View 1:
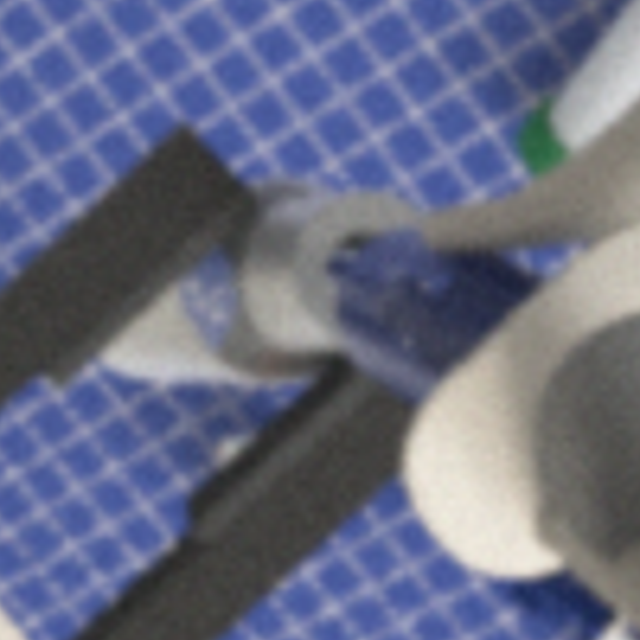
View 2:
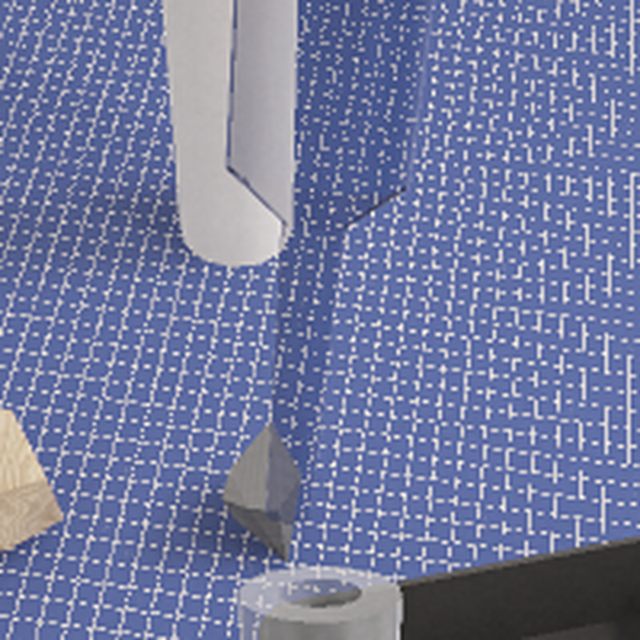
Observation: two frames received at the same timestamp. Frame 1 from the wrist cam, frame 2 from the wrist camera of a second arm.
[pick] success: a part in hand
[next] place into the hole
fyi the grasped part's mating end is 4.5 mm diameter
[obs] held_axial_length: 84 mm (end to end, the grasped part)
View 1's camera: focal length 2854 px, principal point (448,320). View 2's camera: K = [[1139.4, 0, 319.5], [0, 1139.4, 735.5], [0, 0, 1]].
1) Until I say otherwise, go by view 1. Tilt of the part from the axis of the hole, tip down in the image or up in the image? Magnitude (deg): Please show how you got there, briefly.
Tip at (345,270)
50 mm back along its center line: (505,356)
If it were straight, that would be at (515,248)
The difference has a component of 108.3 px down in the image
At about 14.59 px/mm, that's 108.3 / 14.59 = 7.4 mm
Its tail end leans asin(7.4 / 50) = 9° that way, so its tip points up in the image
So: 9° up
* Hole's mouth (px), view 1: (370,269)
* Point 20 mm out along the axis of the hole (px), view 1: (429,261)
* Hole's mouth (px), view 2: (320,592)
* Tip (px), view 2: (287,515)
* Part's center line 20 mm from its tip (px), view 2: (311,249)
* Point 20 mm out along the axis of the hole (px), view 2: (320,348)
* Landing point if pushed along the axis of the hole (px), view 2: (288,605)
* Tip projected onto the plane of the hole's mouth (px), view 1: (325,272)
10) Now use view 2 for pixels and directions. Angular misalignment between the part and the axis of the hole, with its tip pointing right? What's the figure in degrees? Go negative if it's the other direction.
-6
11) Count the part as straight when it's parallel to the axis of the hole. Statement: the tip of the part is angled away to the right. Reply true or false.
false
